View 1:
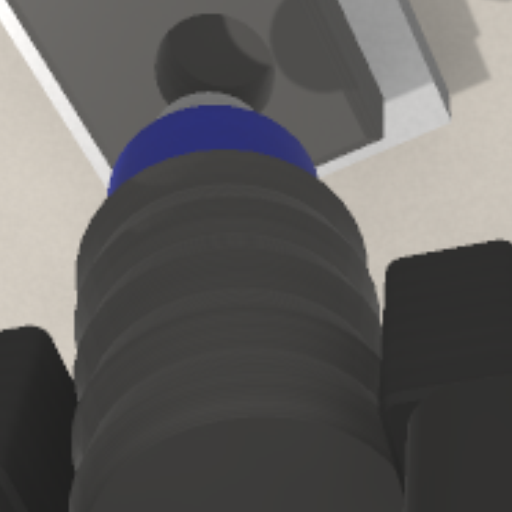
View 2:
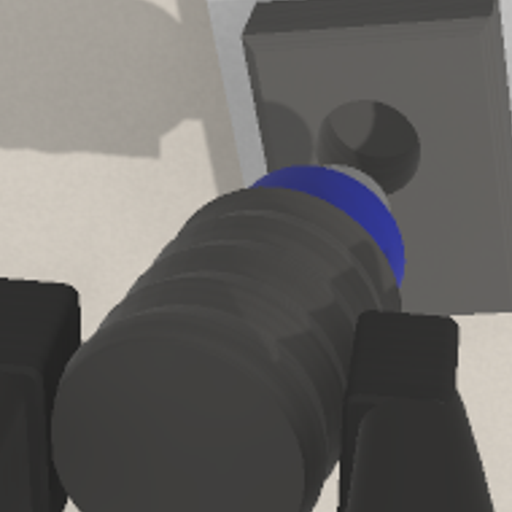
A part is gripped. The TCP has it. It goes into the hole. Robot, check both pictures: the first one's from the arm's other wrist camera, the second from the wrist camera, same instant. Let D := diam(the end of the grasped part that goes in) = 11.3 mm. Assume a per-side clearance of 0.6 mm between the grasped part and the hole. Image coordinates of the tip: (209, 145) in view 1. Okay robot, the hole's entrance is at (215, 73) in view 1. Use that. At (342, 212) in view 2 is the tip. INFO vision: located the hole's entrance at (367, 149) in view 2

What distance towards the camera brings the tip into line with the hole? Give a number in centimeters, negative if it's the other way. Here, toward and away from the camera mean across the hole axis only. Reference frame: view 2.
-0.01
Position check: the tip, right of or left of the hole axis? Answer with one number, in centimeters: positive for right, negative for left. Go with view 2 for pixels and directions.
-0.09
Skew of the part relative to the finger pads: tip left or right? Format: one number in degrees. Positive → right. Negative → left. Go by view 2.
+10
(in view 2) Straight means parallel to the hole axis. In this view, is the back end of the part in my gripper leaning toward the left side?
Yes
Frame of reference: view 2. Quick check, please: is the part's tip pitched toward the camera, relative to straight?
No
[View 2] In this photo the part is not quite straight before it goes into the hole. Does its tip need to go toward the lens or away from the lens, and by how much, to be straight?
Toward the lens, 3°
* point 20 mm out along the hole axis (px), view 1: (195, 163)
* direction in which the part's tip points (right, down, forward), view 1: [-0.14, -0.68, 0.72]
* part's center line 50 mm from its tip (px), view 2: (194, 434)
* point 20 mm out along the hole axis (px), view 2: (345, 230)
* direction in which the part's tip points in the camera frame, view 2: [0.18, -0.50, 0.85]
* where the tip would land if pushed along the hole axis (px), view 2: (360, 146)
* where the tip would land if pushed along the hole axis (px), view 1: (223, 73)
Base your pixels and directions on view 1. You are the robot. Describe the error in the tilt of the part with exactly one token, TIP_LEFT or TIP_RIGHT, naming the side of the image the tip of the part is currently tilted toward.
TIP_LEFT
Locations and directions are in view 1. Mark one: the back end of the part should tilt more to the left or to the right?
left
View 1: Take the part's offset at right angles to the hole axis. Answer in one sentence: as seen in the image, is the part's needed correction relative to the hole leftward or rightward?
Its needed correction is leftward.
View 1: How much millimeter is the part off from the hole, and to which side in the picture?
0.8 mm to the right
